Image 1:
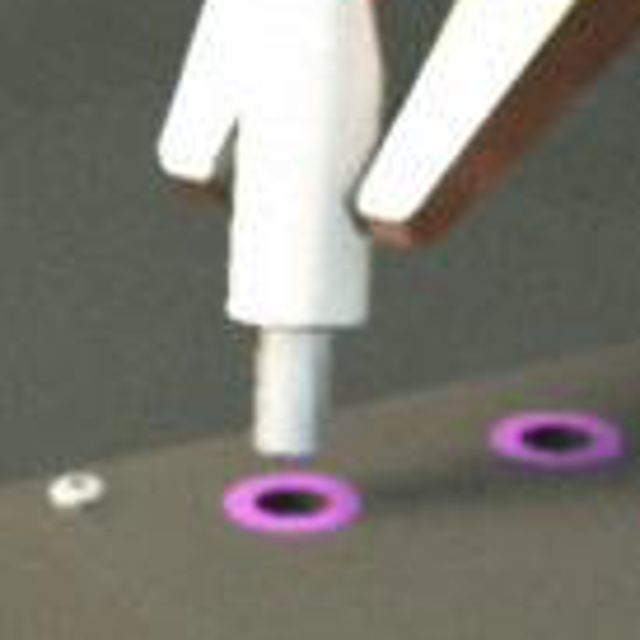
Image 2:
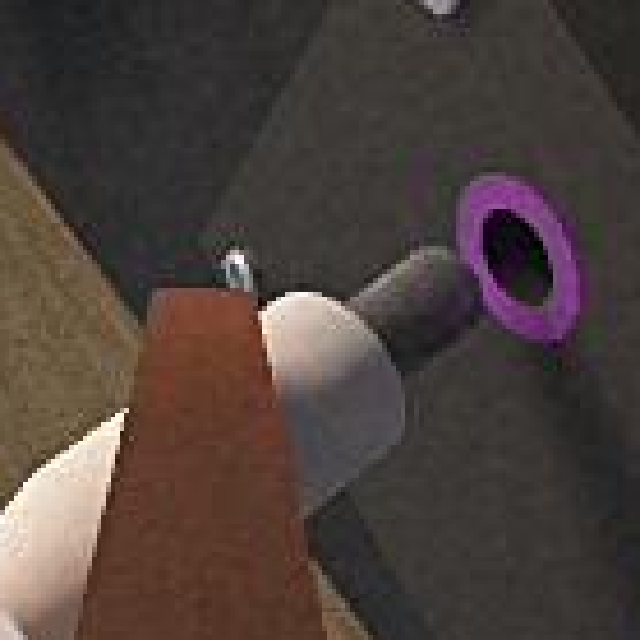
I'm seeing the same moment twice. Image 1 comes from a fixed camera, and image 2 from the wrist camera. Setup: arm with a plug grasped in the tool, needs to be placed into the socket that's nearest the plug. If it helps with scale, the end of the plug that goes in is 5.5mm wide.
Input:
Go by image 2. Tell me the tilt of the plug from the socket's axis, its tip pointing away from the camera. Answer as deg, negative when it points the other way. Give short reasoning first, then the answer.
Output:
If it were straight, the plug would be seen about 59° from end-on
It's seen about 48° from end-on
Its rear end leans 59 - 48 = 11° nearer to the camera, so its tip points further from the camera
So: 11
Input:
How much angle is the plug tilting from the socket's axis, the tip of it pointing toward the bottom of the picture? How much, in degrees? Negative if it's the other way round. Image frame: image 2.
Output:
-8
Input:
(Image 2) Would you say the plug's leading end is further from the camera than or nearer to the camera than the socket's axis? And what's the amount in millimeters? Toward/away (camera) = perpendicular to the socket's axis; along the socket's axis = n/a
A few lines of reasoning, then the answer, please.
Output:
Image 2: tip at [453, 282], socket at [516, 258]
Image 1: tip at [289, 457], socket at [291, 502]
Let g be the gap along the axis, d the offset away from image 2's camera, and s the offset downward in image 2
s ≈ -0.4 mm
In image 2 it looks 3.7 mm out along the axis: 0.83 g + 0.55 d = 3.7
In image 1 it looks 3.5 mm out along the axis: 0.91 g - 0.38 d + 0.14 s = 3.5
Solving: g = 4.1 mm, d = 0.5 mm
So: 0.5 mm further
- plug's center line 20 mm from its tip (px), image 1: [305, 197]
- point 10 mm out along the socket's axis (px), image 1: [291, 383]
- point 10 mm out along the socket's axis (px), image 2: [380, 327]
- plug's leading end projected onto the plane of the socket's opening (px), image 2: [508, 254]
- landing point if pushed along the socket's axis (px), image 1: [289, 506]
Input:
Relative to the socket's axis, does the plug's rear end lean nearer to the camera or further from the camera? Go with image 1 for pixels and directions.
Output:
further
